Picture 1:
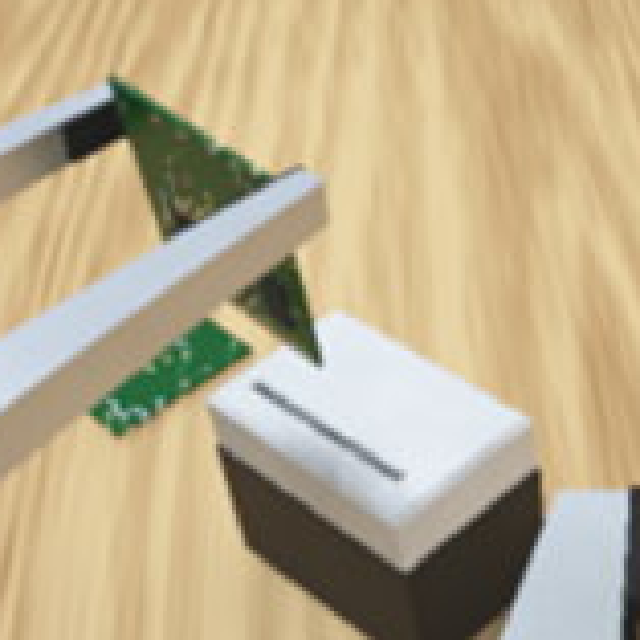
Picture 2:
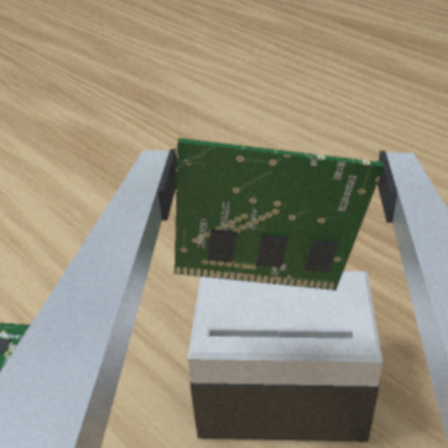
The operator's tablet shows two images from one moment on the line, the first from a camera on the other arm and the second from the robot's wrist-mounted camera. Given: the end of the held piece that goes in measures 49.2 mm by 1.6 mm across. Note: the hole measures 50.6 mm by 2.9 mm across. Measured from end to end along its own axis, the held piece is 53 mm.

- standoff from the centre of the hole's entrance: 34.8 mm
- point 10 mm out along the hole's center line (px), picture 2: (281, 314)
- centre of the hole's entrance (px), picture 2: (281, 332)
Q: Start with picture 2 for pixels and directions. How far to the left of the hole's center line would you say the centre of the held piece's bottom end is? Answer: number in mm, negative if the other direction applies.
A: 8.2
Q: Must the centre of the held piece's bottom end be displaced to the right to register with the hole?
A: yes
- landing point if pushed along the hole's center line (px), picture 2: (257, 352)
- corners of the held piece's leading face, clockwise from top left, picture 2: (176, 270), (334, 286), (334, 291), (175, 274)
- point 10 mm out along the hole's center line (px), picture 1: (317, 394)
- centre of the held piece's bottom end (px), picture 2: (255, 280)
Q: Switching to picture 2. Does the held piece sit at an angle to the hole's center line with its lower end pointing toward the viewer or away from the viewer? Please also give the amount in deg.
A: away, 8.5°
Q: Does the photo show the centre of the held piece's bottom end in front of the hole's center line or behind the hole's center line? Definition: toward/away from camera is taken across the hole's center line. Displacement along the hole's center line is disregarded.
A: in front
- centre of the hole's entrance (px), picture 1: (324, 427)
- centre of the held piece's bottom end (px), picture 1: (243, 310)
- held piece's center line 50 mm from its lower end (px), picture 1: (189, 135)
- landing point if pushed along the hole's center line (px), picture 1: (273, 433)
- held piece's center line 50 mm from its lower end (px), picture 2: (280, 160)
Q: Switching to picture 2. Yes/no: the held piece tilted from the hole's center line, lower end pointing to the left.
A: yes
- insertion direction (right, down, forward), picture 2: [0.00, 0.80, 0.60]
